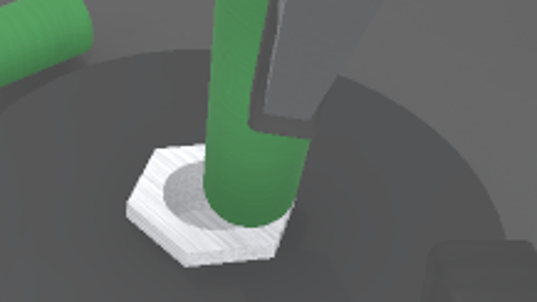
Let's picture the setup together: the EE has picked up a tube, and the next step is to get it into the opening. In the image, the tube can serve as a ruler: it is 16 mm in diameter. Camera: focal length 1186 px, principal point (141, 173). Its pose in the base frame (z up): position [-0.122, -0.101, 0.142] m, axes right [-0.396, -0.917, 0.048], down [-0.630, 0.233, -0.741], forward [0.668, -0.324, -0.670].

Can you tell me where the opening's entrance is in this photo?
(213, 194)

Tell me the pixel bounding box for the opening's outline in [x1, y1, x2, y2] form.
[162, 160, 263, 230]

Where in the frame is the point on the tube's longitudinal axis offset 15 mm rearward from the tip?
(255, 147)

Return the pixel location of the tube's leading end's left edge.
(203, 177)

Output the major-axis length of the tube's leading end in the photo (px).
94 px

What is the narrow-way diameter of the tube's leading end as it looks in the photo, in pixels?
86 px

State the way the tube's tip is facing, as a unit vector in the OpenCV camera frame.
[0.02, 0.39, 0.92]

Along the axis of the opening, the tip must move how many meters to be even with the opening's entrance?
0.0036 m

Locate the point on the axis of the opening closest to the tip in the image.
(215, 179)

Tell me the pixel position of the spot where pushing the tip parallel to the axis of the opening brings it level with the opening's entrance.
(247, 198)

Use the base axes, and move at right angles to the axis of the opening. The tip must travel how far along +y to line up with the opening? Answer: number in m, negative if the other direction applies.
+0.0051

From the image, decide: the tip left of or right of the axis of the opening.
Right

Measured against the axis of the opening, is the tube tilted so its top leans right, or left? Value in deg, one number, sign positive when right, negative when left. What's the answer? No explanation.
0

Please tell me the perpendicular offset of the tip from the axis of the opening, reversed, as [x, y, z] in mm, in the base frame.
[3.0, 5.1, 0.0]

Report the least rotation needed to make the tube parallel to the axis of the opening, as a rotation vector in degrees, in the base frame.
[13, 21, 0]

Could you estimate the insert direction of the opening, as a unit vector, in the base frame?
[0.00, 0.00, -1.00]

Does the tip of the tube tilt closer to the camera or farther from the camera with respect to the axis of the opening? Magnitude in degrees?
Farther, 25 deg
